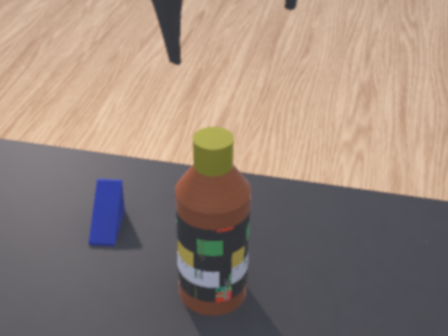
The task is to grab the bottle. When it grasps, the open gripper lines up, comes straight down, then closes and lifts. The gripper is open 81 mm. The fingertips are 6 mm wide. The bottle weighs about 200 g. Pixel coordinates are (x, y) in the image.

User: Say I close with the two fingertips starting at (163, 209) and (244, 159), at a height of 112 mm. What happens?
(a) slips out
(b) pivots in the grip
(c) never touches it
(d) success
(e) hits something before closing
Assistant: d
